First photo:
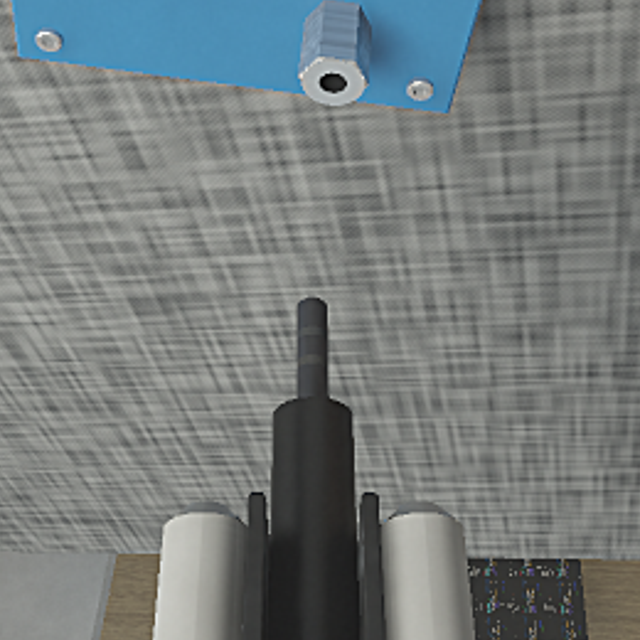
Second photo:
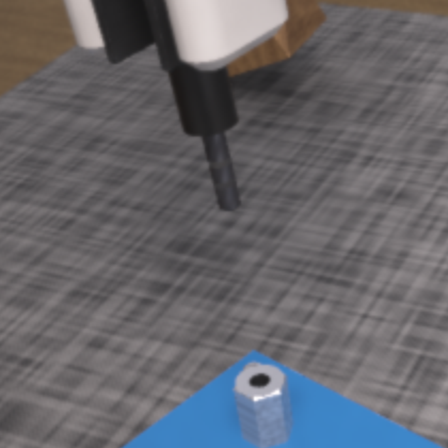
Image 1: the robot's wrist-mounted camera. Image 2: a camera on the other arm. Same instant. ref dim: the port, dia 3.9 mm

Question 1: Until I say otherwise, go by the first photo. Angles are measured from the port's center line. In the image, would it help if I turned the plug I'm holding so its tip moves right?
Yes
